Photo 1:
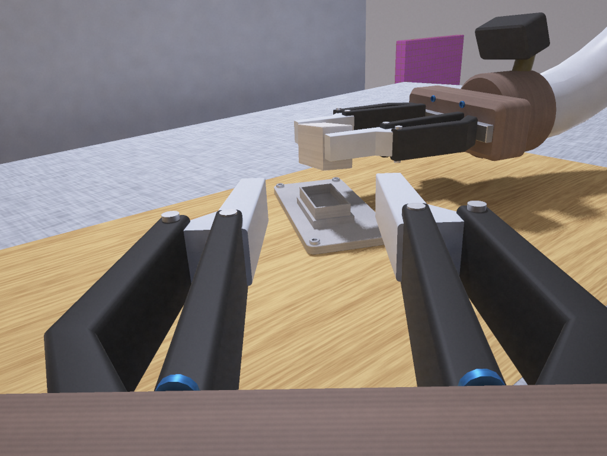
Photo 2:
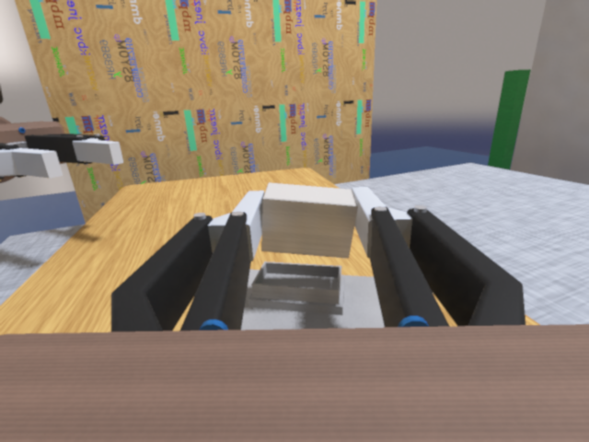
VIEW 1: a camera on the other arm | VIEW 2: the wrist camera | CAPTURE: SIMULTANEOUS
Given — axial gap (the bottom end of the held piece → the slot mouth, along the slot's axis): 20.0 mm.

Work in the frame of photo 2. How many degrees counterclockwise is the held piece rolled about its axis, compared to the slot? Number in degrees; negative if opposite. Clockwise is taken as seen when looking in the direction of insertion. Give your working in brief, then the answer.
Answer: Across its leading end, its midline runs from (264, 241) to (345, 247)
Matched to the slot, that would run from (265, 238) to (345, 251)
So it's rolled about 9° counterclockwise
=> +9

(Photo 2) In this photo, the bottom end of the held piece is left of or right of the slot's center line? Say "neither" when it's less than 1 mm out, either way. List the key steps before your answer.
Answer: Leading end at (305, 244), slot at (298, 274)
Gap along the axis ≈ 20.0 mm
Pushed straight in, it lands at (306, 277)
Its miss has a component of 7.9 px right
Scale that way ≈ 1.81 px/mm
Offset = 7.9 / 1.81 = 4.4 mm
=> right

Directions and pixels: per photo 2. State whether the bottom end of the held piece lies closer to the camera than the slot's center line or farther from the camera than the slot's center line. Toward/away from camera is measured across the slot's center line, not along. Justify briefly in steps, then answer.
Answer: Photo 2: leading end at (305, 244), slot at (298, 274)
Photo 1: leading end at (324, 165), slot at (323, 194)
Let g be the gap along the axis, d the offset away from photo 2's camera, and s the offset to the right in photo 2
s ≈ 4.3 mm
In photo 2 it looks 15.4 mm out along the axis: 0.85 g + 0.52 d - 0.01 s = 15.4
In photo 1 it looks 0.9 mm across the axis (right is positive): -0.9 d - 0.44 s = 0.9
Solving: g = 20.1 mm, d = -3.1 mm
=> closer

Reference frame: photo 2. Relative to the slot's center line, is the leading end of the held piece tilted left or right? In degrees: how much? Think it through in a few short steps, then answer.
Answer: Leading end at (305, 244)
20 mm back along its center line: (308, 209)
If it were straight, that would be at (303, 208)
The difference has a component of 4.9 px right
At about 2.01 px/mm, that's 4.9 / 2.01 = 2.4 mm
Its back end leans asin(2.4 / 20) = 7° that way, so its leading end points left
=> left, 7°

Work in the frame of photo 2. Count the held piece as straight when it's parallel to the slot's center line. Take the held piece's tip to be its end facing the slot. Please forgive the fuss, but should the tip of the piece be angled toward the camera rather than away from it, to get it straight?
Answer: Yes
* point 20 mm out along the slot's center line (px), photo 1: (323, 167)
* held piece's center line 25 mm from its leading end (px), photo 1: (323, 129)
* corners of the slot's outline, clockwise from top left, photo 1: (301, 187), (330, 184), (348, 203), (316, 207)
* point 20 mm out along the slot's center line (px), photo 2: (296, 242)
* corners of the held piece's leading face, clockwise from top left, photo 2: (266, 232), (343, 238), (347, 258), (262, 251)
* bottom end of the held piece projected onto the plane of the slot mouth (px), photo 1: (324, 192)
